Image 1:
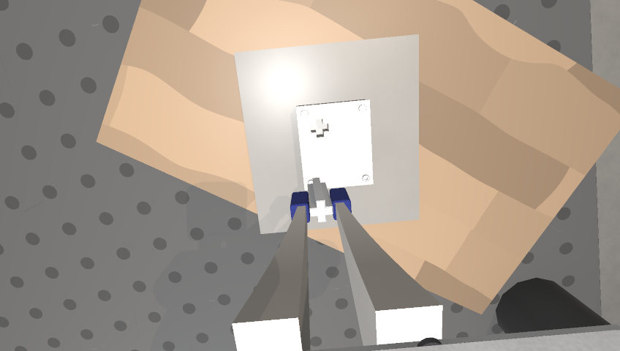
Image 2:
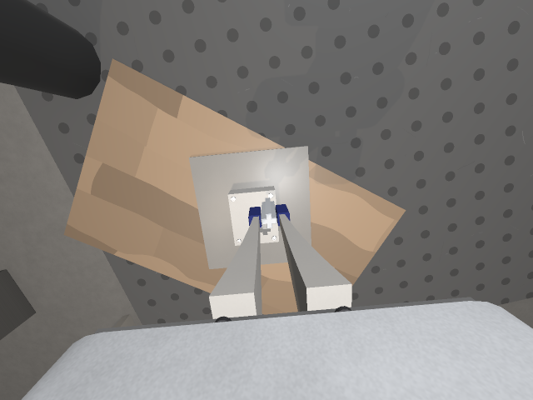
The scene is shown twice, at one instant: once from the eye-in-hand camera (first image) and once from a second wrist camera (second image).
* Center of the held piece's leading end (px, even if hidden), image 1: (316, 186)
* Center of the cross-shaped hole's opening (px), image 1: (319, 128)
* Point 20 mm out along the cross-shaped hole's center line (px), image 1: (320, 131)
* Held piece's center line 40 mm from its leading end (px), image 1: (320, 206)
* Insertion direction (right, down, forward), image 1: [-0.01, -0.26, 0.97]
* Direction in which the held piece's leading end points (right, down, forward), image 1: [-0.04, -0.25, 0.97]
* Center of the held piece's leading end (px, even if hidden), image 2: (268, 203)
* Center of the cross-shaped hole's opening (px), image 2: (264, 229)
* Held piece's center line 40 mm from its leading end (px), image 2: (268, 217)
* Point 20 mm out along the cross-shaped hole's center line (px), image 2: (265, 237)
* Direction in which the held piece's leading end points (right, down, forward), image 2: [0.01, -0.26, 0.97]
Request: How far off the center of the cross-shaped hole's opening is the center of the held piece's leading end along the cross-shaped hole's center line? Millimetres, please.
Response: Unclear from this far: probably 4 to 29 mm. A closer look would help.
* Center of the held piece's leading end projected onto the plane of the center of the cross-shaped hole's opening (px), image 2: (267, 198)
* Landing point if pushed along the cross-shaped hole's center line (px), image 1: (315, 178)
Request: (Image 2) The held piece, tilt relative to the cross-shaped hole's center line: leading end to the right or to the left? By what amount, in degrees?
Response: Right, 1 degree
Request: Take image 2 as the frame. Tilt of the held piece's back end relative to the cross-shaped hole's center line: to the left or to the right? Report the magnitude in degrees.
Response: Left, 1 degree
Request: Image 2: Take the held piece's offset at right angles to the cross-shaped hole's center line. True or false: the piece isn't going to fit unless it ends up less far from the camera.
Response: False
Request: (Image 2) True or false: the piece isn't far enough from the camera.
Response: True
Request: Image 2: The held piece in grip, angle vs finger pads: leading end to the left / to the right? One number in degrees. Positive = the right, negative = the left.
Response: 1
